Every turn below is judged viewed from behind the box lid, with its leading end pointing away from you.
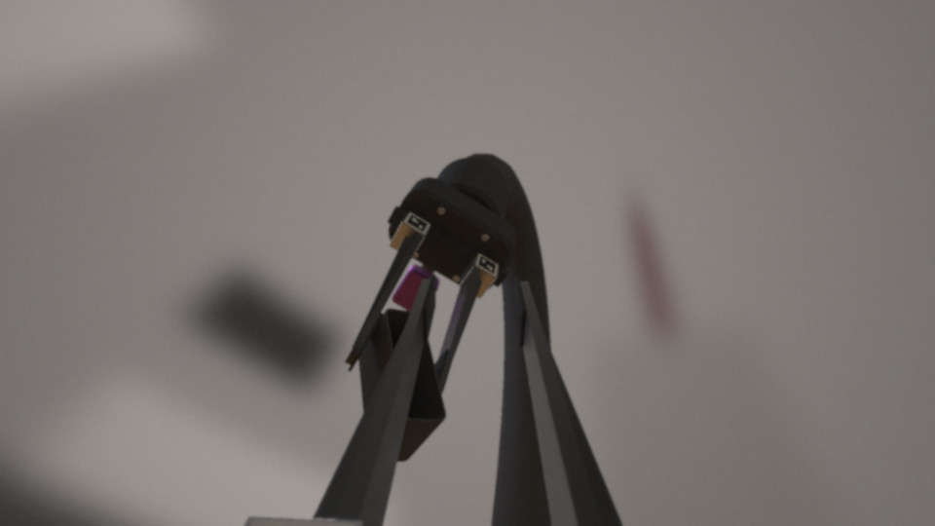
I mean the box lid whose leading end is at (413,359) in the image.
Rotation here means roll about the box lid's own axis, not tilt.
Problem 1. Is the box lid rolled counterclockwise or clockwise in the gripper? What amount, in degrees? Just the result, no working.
28° clockwise
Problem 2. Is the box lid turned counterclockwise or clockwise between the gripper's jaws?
Clockwise
